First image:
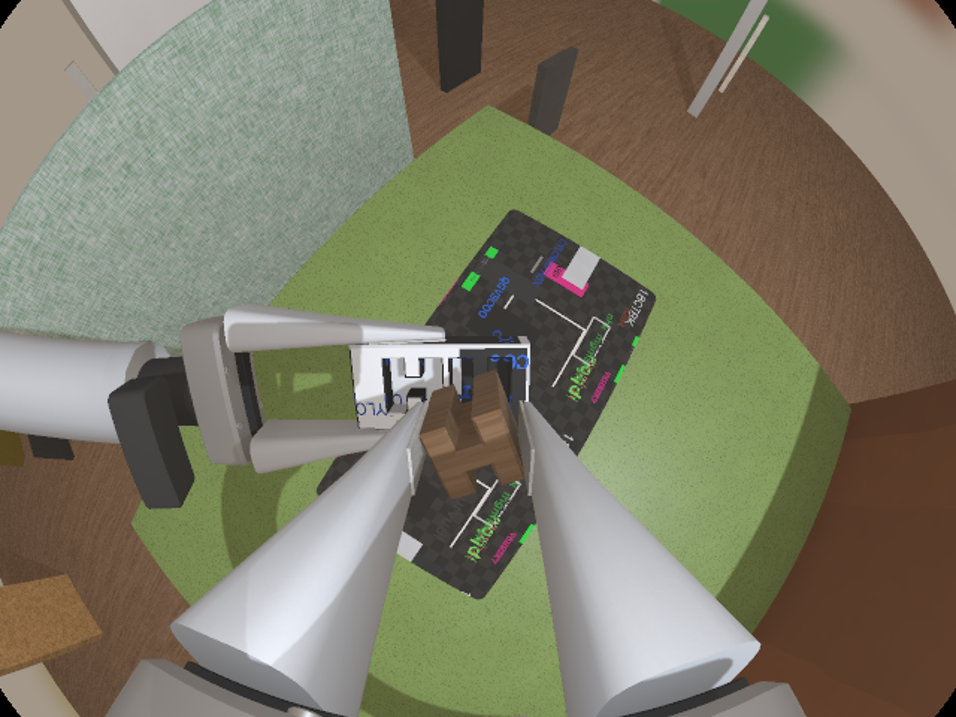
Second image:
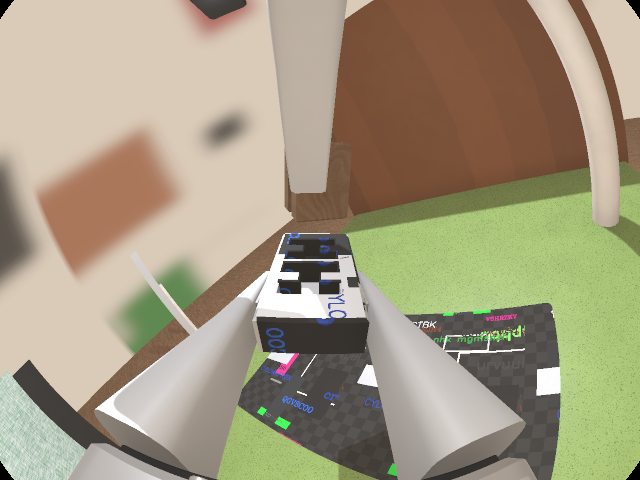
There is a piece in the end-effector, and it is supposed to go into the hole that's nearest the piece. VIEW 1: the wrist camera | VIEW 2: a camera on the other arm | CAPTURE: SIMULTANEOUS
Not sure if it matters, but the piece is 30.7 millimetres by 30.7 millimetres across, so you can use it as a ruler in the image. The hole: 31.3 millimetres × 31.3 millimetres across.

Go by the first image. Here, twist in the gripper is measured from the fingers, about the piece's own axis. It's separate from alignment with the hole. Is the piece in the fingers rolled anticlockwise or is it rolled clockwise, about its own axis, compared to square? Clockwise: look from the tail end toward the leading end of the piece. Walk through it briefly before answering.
Across its leading end, its midline runs from [447, 417] to [504, 398]
Square in the fingers, that would run from [445, 408] to [506, 408]
So it's rolled about 20° anticlockwise
=> anticlockwise
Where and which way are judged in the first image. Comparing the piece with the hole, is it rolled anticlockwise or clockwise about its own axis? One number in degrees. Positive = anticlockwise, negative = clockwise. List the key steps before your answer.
Across its leading end, its midline runs from [447, 417] to [504, 398]
Matched to the hole, that would run from [445, 408] to [506, 408]
So it's rolled about 20° anticlockwise
=> 20
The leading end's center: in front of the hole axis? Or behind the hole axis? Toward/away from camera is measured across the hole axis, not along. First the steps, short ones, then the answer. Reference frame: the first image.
The first image: leading end at [475, 408], hole at [480, 387]
The second image: leading end at [314, 213], hole at [311, 247]
Let g be the gap along the axis, d the offset away from the first image's camera, and s the offset to the right in the first image
s ≈ -1.8 mm
In the first image it looks 9.8 mm out along the axis: 0.34 g + 0.94 d + 0.01 s = 9.8
In the second image it looks 21.1 mm out along the axis: 0.91 g - 0.03 d + 0.42 s = 21.1
Solving: g = 24.1 mm, d = 1.7 mm
=> behind
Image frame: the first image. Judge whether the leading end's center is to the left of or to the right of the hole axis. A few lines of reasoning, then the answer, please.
Leading end at [475, 408], hole at [480, 387]
Gap along the axis ≈ 24.3 mm
Pushed straight in, it lands at [476, 390]
Its miss has a component of 3.4 px to the left
Scale that way ≈ 1.9 px/mm
Offset = 3.4 / 1.9 = 1.8 mm
=> left
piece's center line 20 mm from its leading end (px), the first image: [475, 428]
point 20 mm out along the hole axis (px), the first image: [480, 401]
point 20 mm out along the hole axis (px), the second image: [311, 218]
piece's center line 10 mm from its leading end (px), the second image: [314, 197]
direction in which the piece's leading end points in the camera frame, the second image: [-0.03, 0.92, 0.40]
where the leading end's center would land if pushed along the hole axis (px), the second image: [314, 248]
